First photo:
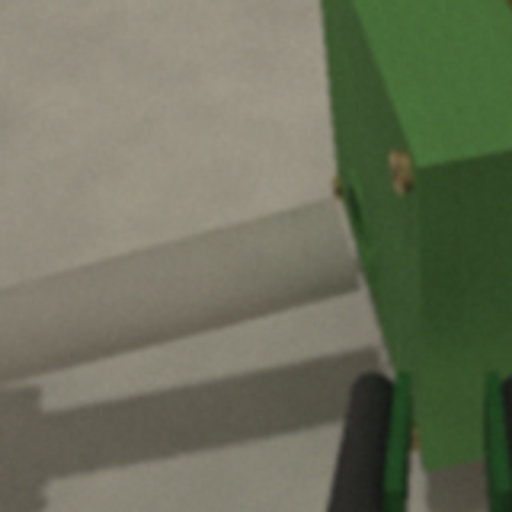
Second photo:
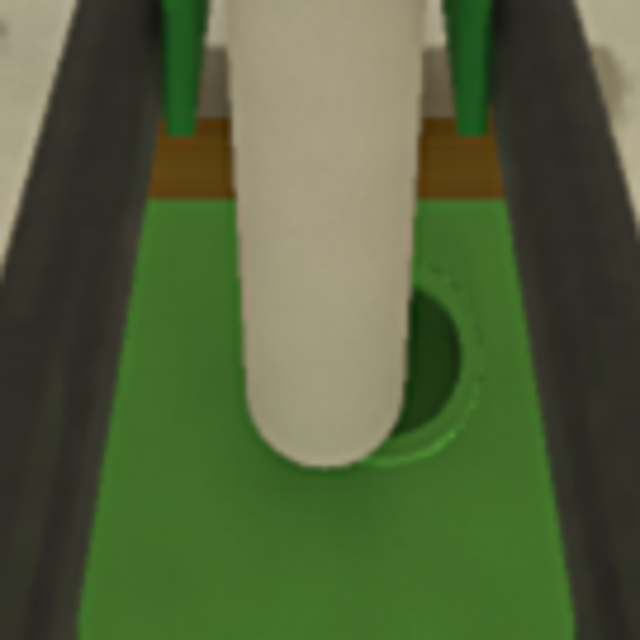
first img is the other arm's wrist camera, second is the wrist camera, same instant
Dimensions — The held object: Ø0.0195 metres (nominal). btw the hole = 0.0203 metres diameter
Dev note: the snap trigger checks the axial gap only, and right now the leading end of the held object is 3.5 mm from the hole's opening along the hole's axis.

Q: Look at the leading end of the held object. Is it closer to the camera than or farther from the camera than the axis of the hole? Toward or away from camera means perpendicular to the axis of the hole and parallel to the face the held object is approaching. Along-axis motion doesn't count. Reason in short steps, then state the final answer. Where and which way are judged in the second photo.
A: The second photo: tip at (325, 382), hole at (382, 350)
The first photo: tip at (348, 243), hole at (358, 232)
Let g be the gap along the axis, d the offset away from the second photo's camera, and s the offset to the right in the second photo
s ≈ -7.1 mm
In the second photo it looks -4.1 mm out along the axis: 0.38 g + 0.93 d + 0.04 s = -4.1
In the first photo it looks 2.6 mm out along the axis: 0.99 g + 0.08 d + 0.07 s = 2.6
Solving: g = 3.6 mm, d = -5.6 mm
So: Closer
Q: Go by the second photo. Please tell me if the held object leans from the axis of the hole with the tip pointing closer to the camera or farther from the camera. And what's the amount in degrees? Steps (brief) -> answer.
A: Tip at (325, 382)
50 mm back along its center line: (325, 138)
If it were straight, that would be at (325, 182)
The difference has a component of 45.6 px farther from the camera
At about 9.16 px/mm, that's 45.6 / 9.16 = 5.0 mm
Its back end leans asin(5.0 / 50) = 6° that way, so its tip points closer to the camera
So: 6° closer
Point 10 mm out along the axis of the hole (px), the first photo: (312, 241)
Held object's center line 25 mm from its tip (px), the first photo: (228, 276)
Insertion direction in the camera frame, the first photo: [0.96, -0.19, 0.20]
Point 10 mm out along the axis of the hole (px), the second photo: (384, 315)
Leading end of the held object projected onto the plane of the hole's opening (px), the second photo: (325, 394)
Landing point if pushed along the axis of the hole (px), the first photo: (365, 239)
